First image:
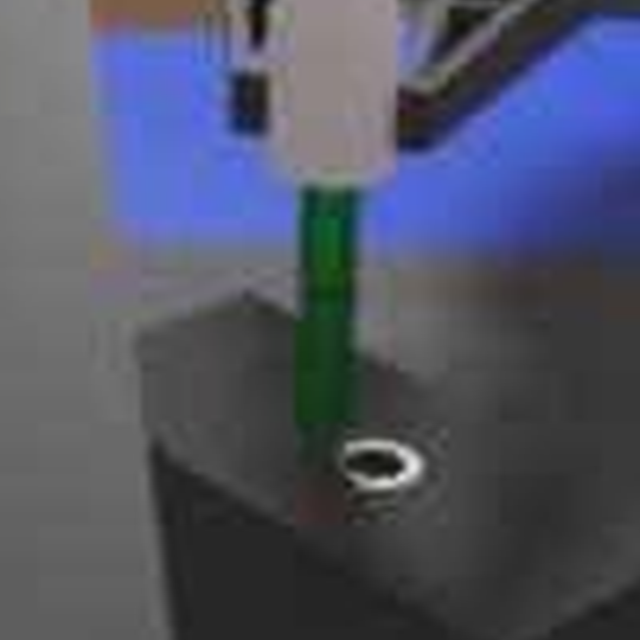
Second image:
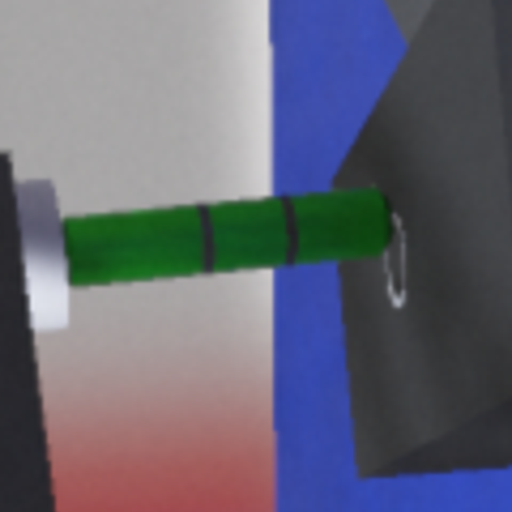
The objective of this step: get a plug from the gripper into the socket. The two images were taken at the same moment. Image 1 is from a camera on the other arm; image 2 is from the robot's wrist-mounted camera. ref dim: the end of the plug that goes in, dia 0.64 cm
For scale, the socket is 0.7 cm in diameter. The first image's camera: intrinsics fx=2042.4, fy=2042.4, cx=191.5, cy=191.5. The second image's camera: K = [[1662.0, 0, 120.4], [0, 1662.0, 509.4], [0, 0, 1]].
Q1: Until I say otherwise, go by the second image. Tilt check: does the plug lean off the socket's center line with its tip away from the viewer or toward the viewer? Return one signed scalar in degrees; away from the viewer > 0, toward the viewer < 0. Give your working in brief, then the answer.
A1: If it were straight, the plug would be seen about 78° from end-on
It's seen about 73° from end-on
Its rear end leans 78 - 73 = 5° toward the viewer, so its tip points away from the viewer
Answer: 5

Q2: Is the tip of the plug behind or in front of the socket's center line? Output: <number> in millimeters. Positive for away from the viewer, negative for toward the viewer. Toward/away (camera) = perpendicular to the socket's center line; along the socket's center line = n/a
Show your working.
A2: The second image: tip at x=386, y=221, socket at x=396, y=260
The first image: tip at x=322, y=434, socket at x=377, y=463
Let g be the gap along the axis, d the offset away from the second image's camera, and s the offset downward in the second image
s ≈ -3.6 mm
In the second image it looks 0.7 mm out along the axis: 0.98 g + 0.21 d = 0.7
In the first image it looks 2.6 mm out along the axis: 0.86 g - 0.41 d + 0.3 s = 2.6
Solving: g = 1.8 mm, d = -5.2 mm
Answer: -5.2

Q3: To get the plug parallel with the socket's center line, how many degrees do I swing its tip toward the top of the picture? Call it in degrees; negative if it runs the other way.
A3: -2
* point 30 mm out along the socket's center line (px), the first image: x=395, y=205
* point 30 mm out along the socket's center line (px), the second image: x=77, y=283
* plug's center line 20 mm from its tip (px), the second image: x=168, y=242
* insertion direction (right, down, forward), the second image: [1.00, -0.08, 0.03]
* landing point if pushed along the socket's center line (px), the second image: x=406, y=219
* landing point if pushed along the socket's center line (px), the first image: x=321, y=449

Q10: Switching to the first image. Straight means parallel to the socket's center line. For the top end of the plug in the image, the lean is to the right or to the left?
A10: left

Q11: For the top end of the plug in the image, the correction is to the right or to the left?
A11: right
